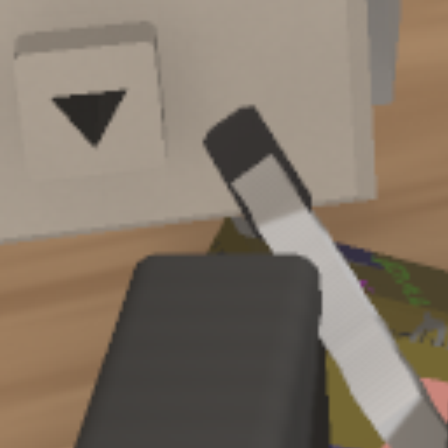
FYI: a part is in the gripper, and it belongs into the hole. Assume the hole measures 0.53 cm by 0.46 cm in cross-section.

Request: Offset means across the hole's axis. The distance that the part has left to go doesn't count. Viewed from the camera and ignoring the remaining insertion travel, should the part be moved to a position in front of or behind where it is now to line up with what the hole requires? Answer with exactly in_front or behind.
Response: in_front
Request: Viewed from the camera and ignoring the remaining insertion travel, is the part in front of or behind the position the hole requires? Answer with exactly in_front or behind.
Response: behind
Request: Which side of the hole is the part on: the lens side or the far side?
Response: the far side
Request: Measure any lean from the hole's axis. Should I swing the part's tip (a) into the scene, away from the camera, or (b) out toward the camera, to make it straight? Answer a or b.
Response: b
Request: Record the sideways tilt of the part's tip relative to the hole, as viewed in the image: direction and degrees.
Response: Left, 15°
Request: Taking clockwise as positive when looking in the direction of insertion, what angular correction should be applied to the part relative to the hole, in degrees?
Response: 26°
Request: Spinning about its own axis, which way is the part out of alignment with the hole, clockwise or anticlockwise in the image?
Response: It's out anticlockwise.
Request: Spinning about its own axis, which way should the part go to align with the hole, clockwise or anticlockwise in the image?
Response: It should go clockwise.
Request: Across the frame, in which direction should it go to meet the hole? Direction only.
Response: left
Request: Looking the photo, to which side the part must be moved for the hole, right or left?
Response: Left
